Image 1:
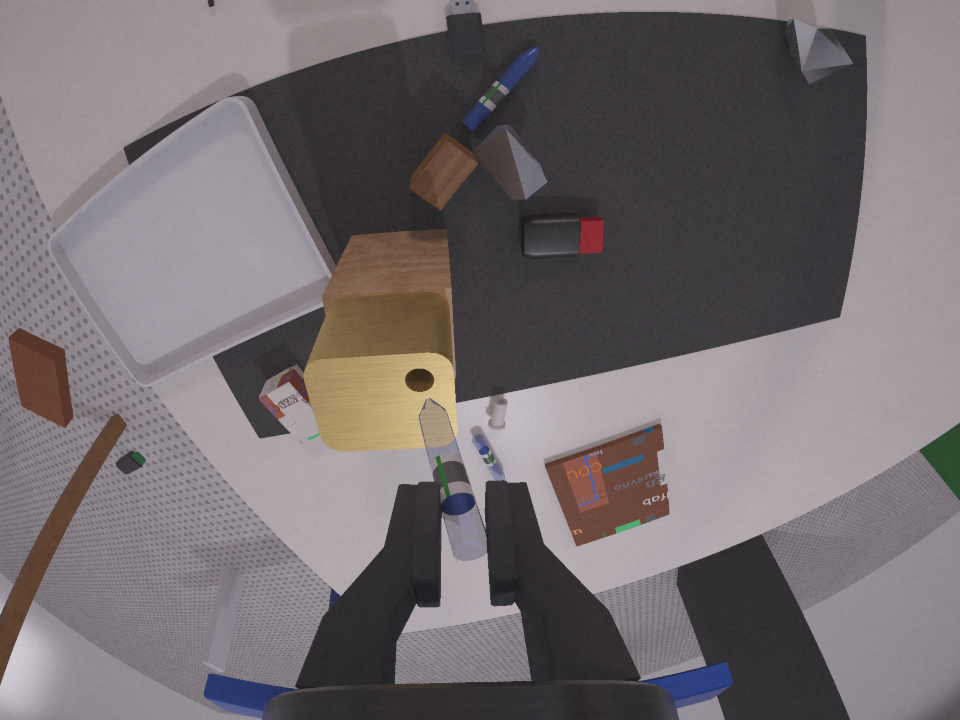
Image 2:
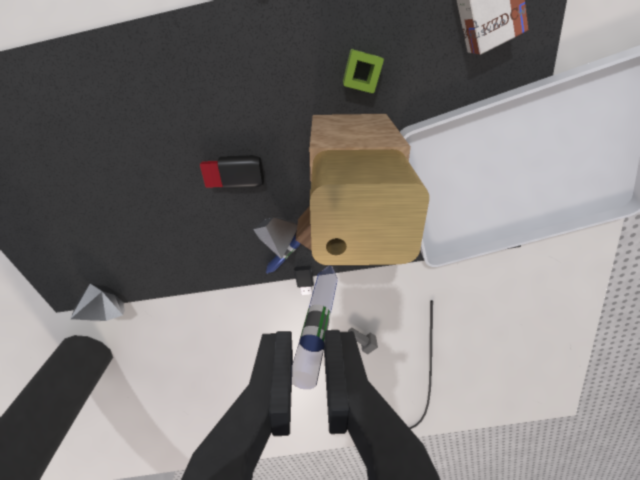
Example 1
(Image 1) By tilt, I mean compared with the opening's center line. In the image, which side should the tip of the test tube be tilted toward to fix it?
Right
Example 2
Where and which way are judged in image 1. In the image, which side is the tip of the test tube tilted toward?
Left
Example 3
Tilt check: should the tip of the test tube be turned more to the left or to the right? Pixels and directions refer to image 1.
right
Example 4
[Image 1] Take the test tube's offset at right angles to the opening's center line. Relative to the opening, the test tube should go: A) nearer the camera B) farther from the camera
B
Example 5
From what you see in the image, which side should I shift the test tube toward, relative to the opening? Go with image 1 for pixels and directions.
The left
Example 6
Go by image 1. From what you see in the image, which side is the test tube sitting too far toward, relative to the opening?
The right
